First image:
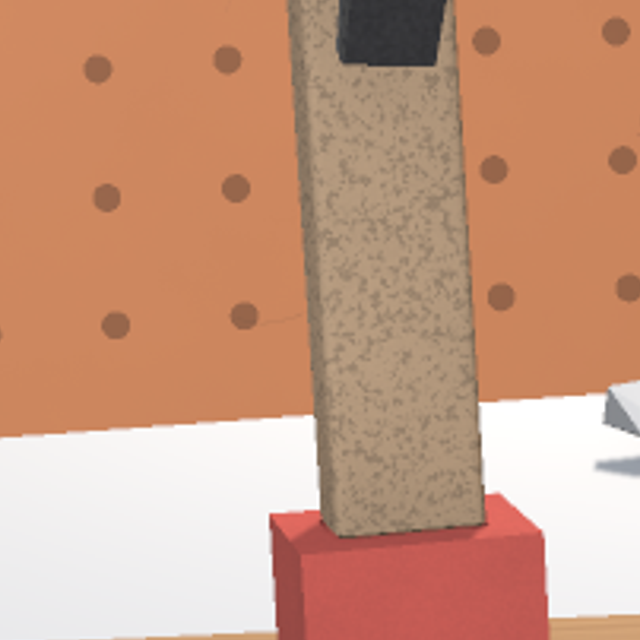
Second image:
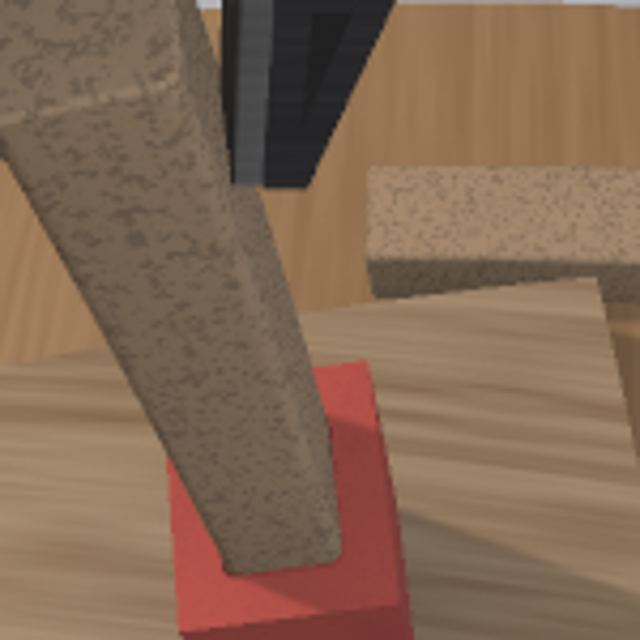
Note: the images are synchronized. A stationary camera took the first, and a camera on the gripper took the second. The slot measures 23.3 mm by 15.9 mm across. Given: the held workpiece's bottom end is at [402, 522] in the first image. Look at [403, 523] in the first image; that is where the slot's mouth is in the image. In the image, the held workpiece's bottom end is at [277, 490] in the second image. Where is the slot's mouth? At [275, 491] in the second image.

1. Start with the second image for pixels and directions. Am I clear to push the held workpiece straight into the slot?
Yes. It's lined up and straight, so guide it straight in.
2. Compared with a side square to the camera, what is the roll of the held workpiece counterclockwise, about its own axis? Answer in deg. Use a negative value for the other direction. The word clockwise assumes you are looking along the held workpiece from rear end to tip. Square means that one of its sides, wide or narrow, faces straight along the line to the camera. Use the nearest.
-13
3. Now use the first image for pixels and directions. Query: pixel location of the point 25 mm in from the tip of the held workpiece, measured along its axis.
[392, 355]
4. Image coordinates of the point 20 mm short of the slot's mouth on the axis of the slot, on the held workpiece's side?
[395, 390]
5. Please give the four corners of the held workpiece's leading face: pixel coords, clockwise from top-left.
[322, 519], [463, 505], [484, 525], [340, 539]
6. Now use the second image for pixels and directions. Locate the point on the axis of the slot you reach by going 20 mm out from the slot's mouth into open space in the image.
[247, 418]
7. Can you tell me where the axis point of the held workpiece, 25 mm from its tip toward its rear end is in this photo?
[241, 397]
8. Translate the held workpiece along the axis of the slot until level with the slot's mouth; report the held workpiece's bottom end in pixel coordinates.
[277, 491]
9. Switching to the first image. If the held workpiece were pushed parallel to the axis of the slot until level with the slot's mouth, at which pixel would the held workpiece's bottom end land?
[403, 523]
